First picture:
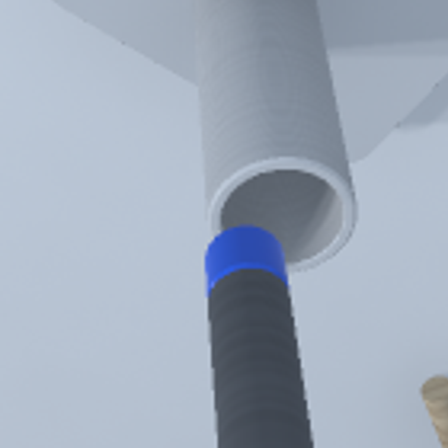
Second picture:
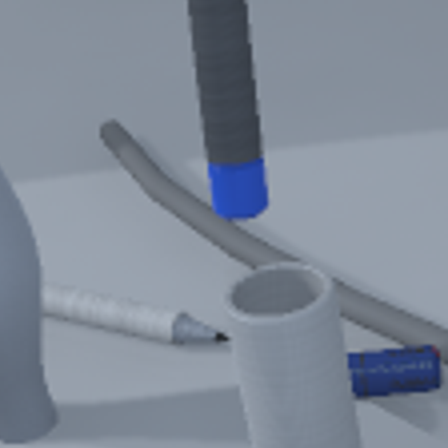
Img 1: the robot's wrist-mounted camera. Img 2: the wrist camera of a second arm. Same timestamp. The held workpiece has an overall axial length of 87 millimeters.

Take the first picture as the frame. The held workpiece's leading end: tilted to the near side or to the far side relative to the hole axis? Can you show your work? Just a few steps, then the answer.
Leading end at x=244, y=254
20 mm back along its center line: x=257, y=372
If it were straight, that would be at x=258, y=394
The difference has a component of 19.8 px to the near side
At about 7.52 px/mm, that's 19.8 / 7.52 = 2.6 mm
Its tail end leans asin(2.6 / 20) = 7° that way, so its leading end points to the far side
Answer: Far side

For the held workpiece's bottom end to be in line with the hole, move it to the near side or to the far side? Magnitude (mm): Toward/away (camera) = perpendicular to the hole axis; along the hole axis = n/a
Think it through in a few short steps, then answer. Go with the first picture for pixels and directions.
The first picture: leading end at x=244, y=254, hole at x=282, y=219
The second picture: leading end at x=242, y=212, hole at x=278, y=289
Let g be the gap along the axis, d the offset away from the first picture's camera, and s the offset to the right in the first picture
s ≈ -4.5 mm
In the first picture it looks 3.0 mm out along the axis: 0.64 g + 0.77 d + 0.02 s = 3.0
In the second picture it looks 11.9 mm out along the axis: 0.87 g - 0.48 d - 0.12 s = 11.9
Solving: g = 10.5 mm, d = -4.7 mm
Answer: Far side, 4.7 mm

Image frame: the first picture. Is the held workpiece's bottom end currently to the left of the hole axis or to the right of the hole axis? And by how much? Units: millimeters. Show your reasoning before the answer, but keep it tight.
Leading end at x=244, y=254, hole at x=282, y=219
Gap along the axis ≈ 10.5 mm
Pushed straight in, it lands at x=237, y=191
Its miss has a component of 41.3 px left
Scale that way ≈ 9.1 px/mm
Offset = 41.3 / 9.1 = 4.5 mm
Answer: Left, 4.5 mm
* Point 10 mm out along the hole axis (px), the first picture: x=290, y=279
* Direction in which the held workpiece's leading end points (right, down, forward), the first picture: [-0.13, -0.50, 0.86]
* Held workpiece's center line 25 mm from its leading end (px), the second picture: x=221, y=46
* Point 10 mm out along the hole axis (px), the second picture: x=267, y=229
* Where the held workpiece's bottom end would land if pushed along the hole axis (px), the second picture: x=253, y=274

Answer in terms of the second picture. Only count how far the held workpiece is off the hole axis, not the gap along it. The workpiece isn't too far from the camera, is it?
Yes, it is.

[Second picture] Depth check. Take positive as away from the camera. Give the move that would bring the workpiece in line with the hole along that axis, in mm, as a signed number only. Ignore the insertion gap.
-5.7

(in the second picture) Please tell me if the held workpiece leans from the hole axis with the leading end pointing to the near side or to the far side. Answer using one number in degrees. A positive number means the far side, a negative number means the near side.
-7

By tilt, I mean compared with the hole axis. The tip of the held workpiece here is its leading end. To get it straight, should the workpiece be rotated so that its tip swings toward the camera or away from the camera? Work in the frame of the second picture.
Away from the camera
